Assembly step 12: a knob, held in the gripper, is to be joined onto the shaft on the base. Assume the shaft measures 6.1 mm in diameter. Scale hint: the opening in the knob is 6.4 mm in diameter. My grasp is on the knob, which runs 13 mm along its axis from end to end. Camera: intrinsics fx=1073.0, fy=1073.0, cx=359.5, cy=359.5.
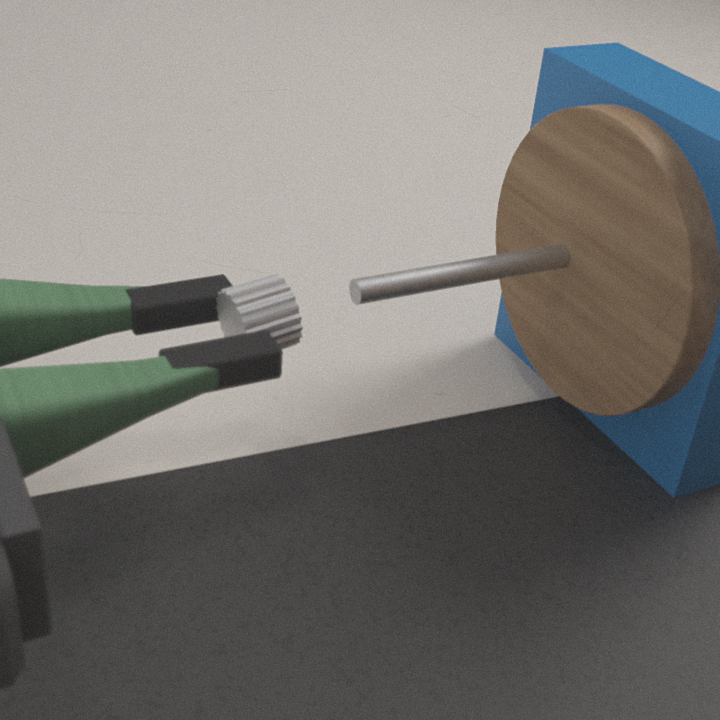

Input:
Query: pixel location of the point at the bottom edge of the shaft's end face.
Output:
[357, 304]
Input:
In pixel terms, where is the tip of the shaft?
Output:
[354, 291]
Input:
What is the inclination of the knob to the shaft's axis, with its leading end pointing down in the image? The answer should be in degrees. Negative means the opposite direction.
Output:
-7
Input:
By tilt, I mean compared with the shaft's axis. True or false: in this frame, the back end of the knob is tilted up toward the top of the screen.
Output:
False
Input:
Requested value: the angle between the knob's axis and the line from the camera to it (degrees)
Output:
69 deg
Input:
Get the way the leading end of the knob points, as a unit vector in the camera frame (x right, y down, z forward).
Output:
[0.86, -0.30, 0.41]
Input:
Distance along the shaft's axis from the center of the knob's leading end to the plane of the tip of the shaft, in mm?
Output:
15.8 mm
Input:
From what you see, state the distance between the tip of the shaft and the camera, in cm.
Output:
24.7 cm
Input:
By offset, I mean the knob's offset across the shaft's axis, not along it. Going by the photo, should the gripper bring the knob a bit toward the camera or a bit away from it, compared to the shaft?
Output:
A bit toward the camera, 4.5 mm.
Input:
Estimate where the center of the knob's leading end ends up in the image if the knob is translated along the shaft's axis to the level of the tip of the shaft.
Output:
[347, 298]
